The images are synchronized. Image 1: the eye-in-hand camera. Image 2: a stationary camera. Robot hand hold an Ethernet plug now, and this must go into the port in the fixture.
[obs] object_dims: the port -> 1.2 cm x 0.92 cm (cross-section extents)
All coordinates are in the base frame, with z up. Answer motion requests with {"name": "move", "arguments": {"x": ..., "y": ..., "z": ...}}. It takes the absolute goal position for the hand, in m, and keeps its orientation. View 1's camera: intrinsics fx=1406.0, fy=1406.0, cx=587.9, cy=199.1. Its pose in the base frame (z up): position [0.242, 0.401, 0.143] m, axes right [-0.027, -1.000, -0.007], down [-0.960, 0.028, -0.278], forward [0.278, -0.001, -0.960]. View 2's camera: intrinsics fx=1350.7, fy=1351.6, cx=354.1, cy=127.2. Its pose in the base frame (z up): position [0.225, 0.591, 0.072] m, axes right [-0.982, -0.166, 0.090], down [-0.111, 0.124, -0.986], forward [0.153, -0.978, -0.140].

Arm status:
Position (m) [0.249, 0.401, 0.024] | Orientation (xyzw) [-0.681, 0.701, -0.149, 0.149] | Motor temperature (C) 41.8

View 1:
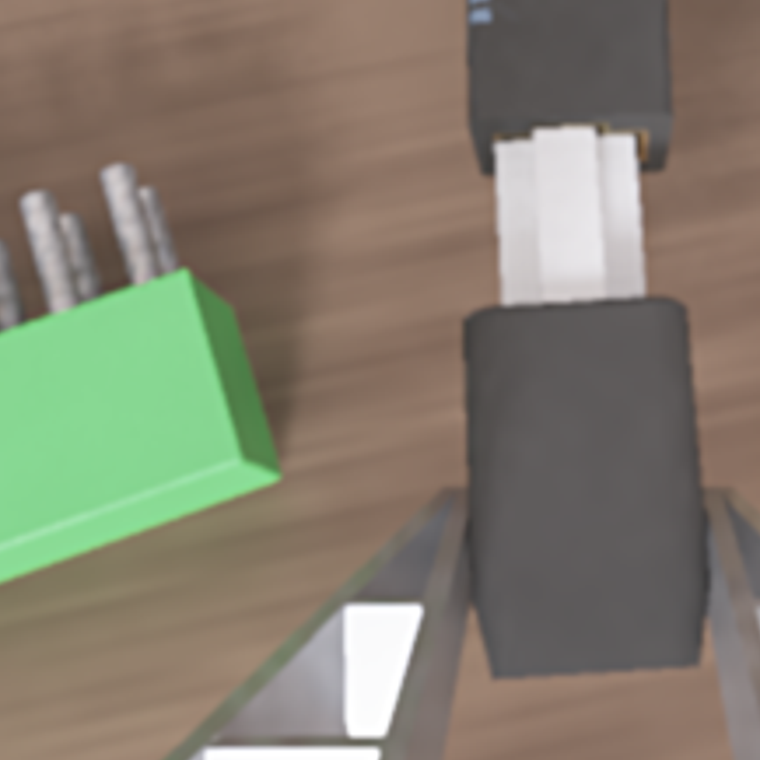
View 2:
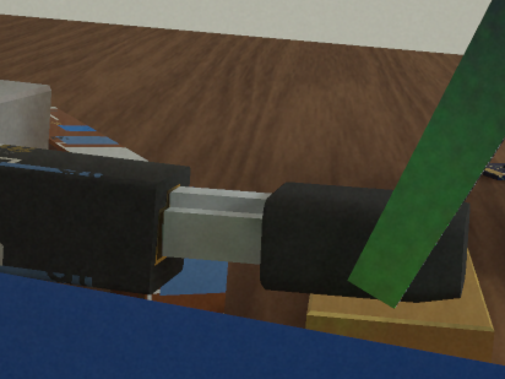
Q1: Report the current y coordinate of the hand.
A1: 0.401 m

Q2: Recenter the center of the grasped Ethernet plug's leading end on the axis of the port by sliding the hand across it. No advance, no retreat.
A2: {"name": "move", "arguments": {"x": 0.249, "y": 0.400, "z": 0.023}}
